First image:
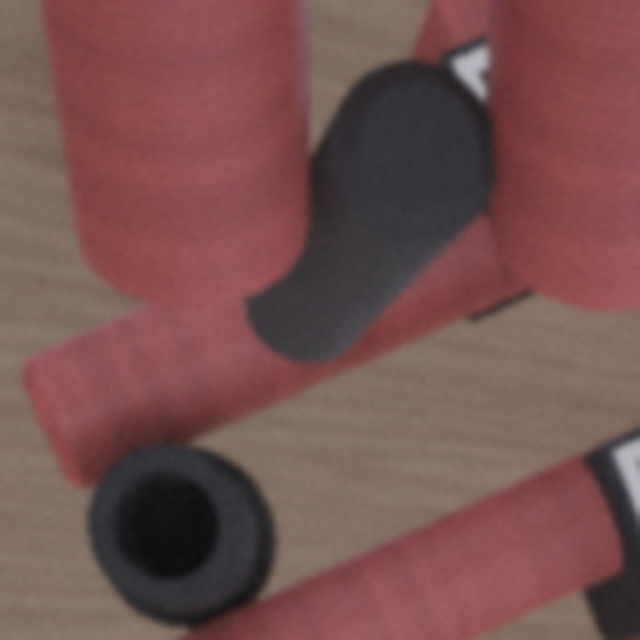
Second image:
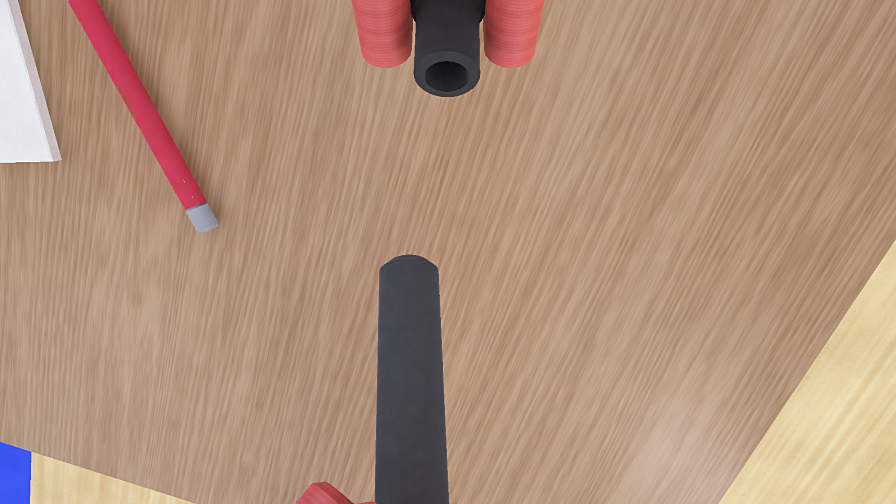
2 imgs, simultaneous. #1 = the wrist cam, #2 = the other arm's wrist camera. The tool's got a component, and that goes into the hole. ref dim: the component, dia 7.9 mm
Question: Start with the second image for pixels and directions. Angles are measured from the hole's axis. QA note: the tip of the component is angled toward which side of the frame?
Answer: Left
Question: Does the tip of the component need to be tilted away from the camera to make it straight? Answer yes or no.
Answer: no
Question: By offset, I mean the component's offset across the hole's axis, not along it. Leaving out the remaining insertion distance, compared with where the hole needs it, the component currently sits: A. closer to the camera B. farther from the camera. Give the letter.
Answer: A
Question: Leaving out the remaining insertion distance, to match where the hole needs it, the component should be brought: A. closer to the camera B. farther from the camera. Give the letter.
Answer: B
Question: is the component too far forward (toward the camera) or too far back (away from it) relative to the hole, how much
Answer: too far forward, 16.6 mm
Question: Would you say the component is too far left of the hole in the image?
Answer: Yes
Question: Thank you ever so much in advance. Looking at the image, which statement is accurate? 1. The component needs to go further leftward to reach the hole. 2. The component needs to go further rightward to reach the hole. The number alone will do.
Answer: 2
